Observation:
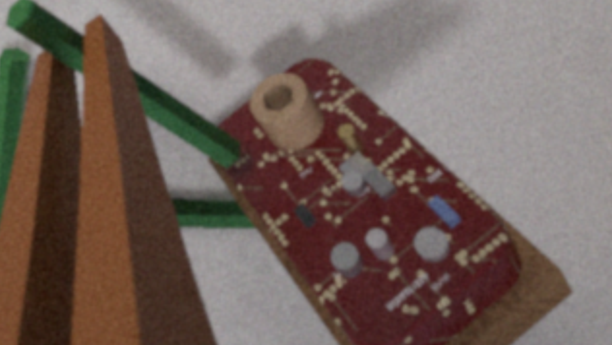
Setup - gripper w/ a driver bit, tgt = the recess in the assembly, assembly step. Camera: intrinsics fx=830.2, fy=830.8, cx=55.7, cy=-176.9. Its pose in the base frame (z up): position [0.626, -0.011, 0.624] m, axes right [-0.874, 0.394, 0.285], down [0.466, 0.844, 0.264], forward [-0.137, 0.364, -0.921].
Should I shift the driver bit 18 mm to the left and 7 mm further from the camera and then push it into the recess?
Not yet. That move goes the wrong way. Swing the driver bit's back end 14° to the right and 6° further from the camera, pivoting on its tip. Turn it 13° anticlockwise, as seen from its back end. Move the driver bit 18 mm to the right and 7 mm further from the camera. Then push it straight in.
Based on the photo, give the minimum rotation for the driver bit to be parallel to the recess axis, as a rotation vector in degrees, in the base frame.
[5, 1, -14]
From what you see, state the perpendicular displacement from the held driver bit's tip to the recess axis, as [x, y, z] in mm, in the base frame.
[-17.8, -2.8, -5.8]
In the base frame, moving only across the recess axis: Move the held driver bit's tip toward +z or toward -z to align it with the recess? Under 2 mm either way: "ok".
-z
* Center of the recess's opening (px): [278, 97]
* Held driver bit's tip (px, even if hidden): [228, 152]
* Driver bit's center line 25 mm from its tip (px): [165, 109]
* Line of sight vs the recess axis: 45°
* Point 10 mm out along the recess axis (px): [260, 71]
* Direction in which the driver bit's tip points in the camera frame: [0.68, 0.57, 0.46]
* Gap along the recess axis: 2 mm
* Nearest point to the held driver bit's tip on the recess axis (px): [274, 92]
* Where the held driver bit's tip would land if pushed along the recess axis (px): [232, 157]
